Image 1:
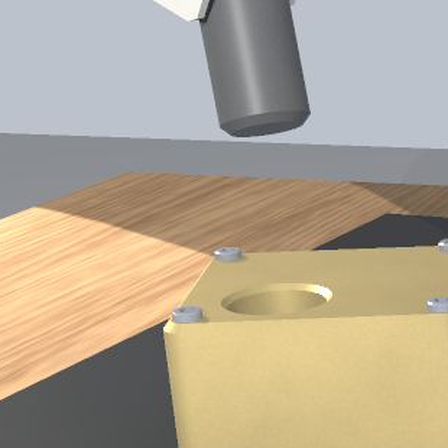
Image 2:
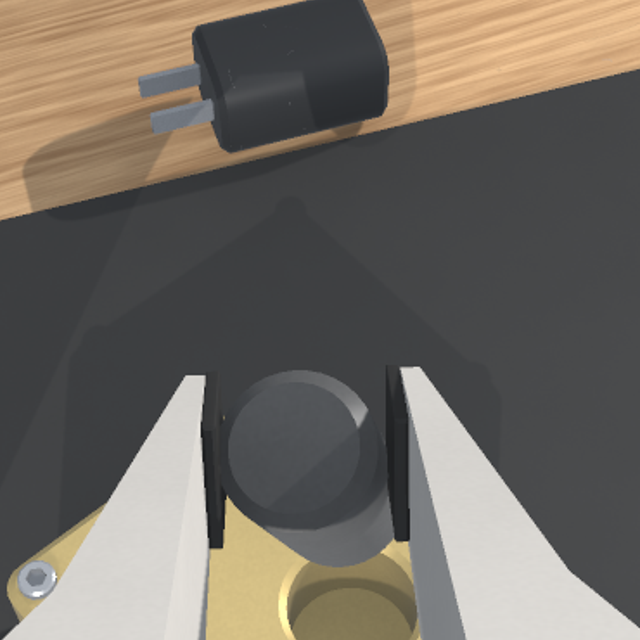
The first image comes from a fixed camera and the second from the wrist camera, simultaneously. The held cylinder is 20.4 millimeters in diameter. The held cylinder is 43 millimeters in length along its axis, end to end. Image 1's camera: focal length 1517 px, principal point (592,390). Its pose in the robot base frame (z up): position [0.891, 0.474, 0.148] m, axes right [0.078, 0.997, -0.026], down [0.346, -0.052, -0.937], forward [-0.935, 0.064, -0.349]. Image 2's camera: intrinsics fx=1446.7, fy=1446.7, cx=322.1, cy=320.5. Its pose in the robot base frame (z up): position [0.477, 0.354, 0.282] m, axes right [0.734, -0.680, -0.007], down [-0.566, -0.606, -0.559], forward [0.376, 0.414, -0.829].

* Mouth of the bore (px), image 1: (276,298)
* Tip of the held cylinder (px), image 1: (267,129)
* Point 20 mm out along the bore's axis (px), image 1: (268,214)
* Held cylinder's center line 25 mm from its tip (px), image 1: (246,19)
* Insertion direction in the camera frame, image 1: [0.03, 0.94, 0.35]
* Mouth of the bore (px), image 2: (352,603)
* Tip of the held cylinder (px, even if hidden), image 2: (340,500)
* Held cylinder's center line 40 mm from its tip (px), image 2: (297,451)
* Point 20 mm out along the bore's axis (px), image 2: (353,554)
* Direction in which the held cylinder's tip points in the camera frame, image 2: [0.15, 0.27, 0.95]
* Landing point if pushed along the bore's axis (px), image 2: (339,603)
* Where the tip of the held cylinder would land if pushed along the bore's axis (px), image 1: (284,296)
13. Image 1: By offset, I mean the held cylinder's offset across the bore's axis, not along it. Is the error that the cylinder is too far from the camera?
Yes
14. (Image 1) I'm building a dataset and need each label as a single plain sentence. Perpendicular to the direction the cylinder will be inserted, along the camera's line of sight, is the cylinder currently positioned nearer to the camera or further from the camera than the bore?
It is positioned further from the camera.
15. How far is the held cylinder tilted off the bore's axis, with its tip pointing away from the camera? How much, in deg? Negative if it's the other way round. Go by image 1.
-19
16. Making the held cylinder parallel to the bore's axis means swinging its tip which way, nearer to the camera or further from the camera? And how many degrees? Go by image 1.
Further, 19°
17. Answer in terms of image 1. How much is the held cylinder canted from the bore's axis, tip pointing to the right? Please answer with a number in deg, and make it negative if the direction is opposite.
+5
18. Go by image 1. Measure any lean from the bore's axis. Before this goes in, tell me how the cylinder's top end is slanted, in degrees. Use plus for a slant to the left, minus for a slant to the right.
+5°
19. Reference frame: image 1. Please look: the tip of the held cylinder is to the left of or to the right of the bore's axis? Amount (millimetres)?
Right, 1.7 mm
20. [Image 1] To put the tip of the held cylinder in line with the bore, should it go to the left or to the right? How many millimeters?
Left, 1.7 mm
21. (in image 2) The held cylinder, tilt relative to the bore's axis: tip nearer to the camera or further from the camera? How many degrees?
Further, 18°
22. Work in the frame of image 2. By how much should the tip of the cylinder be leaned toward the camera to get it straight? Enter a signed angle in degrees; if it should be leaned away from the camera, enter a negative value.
18°
